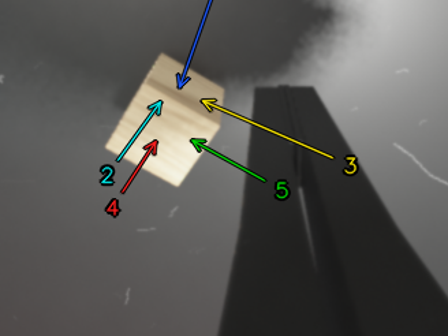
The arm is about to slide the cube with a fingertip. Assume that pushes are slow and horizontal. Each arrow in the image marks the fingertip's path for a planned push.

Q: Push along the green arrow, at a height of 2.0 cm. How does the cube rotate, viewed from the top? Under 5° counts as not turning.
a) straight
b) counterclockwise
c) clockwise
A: a

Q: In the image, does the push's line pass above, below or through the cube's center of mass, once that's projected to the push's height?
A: Through it

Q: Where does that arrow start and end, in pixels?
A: From [264, 180] to [192, 140]
